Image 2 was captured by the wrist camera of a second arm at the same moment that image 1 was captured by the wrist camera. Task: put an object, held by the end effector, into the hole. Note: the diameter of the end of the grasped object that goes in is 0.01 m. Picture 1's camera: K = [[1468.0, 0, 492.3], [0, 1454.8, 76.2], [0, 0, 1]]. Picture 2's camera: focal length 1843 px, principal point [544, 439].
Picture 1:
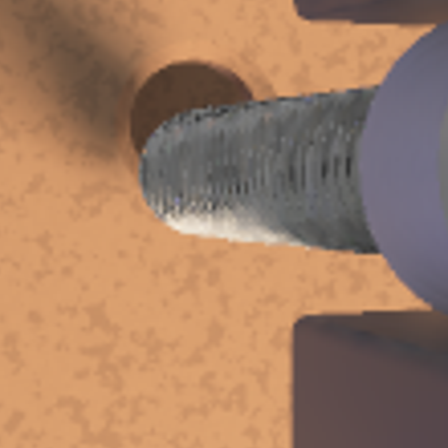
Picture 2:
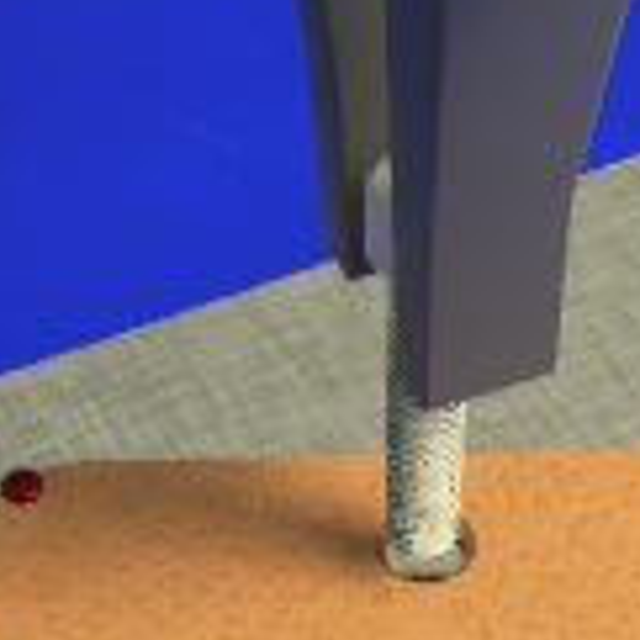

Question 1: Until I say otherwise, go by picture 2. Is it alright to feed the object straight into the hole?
No. Swing the object's rear end 2° to the left, pivoting on its tip. Shift the object 0.5 mm to the right and 4.6 mm away from the viewer. Then guide it straight in.
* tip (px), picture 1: [198, 172]
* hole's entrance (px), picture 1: [200, 123]
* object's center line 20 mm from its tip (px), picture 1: [287, 170]
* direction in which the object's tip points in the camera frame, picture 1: [-0.47, 0.06, 0.88]
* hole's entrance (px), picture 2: [425, 544]
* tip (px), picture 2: [421, 533]
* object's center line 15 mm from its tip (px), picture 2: [424, 456]
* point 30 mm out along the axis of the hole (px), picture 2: [421, 395]
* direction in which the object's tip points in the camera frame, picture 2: [-0.07, 0.69, 0.72]
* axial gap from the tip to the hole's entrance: 7.9 mm
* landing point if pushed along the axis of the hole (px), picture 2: [422, 569]
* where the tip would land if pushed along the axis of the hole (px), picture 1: [174, 171]
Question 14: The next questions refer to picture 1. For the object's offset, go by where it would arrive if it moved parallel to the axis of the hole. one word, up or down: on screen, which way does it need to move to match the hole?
up
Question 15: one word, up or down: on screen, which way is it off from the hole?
down
